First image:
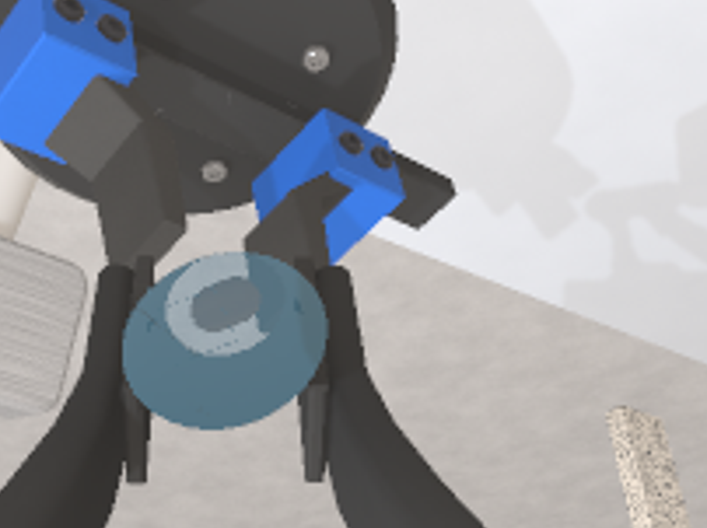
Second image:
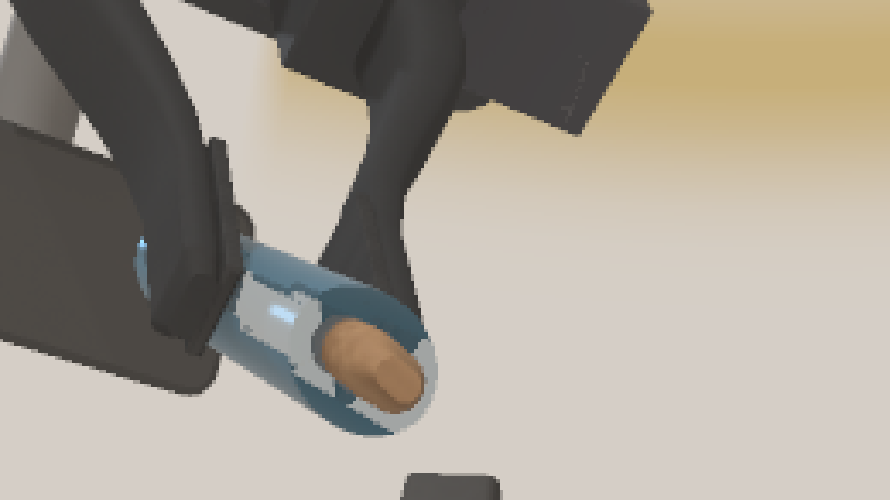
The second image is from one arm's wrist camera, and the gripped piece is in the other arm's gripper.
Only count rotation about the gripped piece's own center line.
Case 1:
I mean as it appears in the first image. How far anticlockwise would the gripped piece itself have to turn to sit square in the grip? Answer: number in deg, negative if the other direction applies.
-21

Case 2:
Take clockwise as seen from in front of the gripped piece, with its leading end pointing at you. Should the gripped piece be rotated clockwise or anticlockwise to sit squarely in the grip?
Anticlockwise

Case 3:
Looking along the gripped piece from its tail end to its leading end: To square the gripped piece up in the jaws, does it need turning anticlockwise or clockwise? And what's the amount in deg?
Clockwise, 21°
